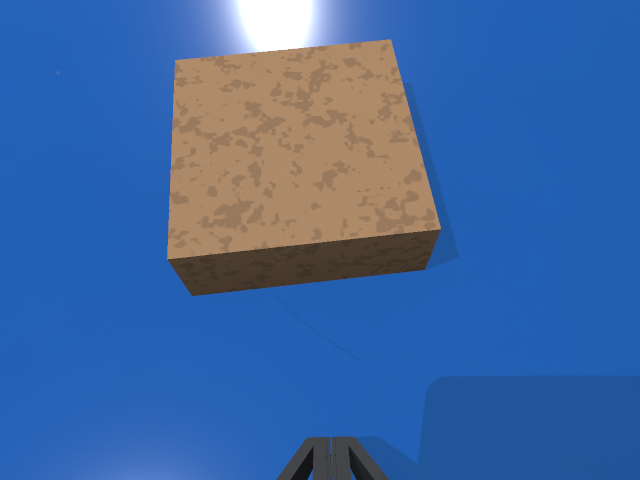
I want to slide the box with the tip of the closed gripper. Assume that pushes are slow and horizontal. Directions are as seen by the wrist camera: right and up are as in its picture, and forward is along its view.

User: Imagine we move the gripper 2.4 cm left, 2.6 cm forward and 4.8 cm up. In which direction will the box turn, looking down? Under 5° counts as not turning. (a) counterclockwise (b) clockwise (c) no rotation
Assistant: b

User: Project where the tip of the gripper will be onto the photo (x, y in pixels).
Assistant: (238, 224)

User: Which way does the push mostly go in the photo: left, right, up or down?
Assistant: up

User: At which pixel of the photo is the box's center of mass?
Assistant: (296, 161)
